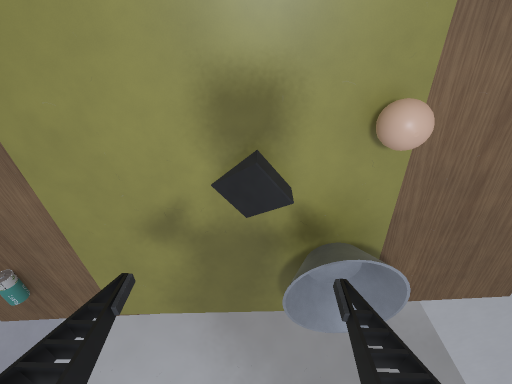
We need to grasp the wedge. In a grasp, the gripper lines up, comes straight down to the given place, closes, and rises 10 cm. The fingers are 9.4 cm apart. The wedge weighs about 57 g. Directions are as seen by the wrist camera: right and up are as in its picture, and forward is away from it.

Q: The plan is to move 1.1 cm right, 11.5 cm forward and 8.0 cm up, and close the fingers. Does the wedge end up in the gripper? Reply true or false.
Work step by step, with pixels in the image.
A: Open fingertips: (206, 148) and (307, 151)
Their height above the table: 1.8 cm
Way in: clear.
Between the pads: nothing. They close 0.5 cm to the side of it.
Answer: false
